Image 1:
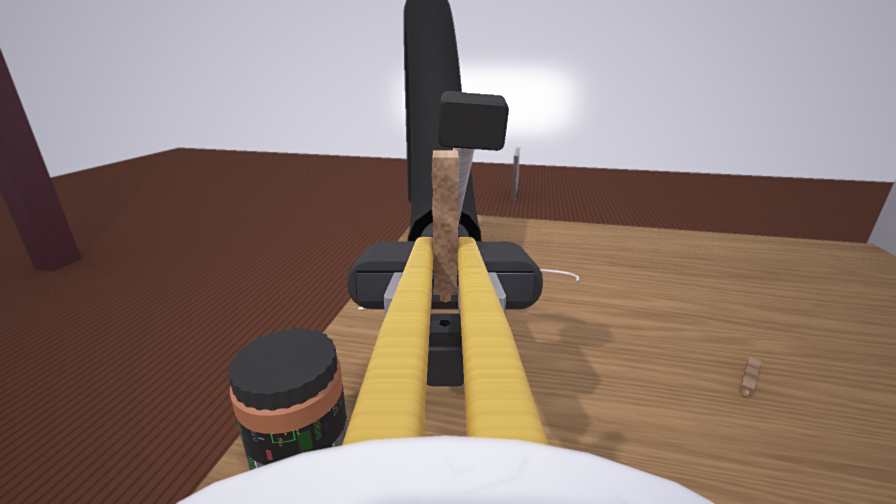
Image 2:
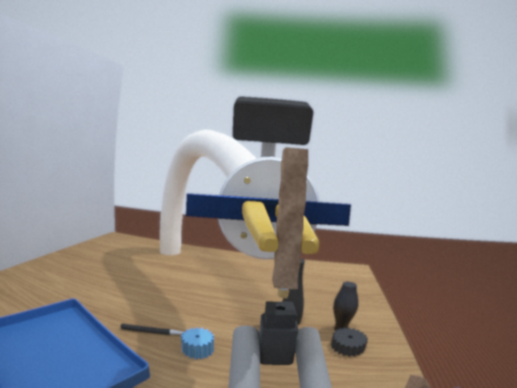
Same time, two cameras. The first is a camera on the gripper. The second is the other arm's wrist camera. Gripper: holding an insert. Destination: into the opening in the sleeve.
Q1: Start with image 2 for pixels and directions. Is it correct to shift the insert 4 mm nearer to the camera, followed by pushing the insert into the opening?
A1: No. That move goes the wrong way. Move the insert 4 mm further from the camera. Then slide it straight in.
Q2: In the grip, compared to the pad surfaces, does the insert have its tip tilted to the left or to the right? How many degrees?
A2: 0°
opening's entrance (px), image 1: (444, 322)
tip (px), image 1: (445, 299)
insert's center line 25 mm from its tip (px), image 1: (445, 237)
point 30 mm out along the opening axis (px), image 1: (444, 248)
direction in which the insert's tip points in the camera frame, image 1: [0.00, 0.89, 0.45]
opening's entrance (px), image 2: (280, 307)
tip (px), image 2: (283, 296)
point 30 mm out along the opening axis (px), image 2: (287, 234)
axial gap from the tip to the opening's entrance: 7 mm
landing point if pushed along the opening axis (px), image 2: (281, 312)
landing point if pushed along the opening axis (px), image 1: (445, 315)
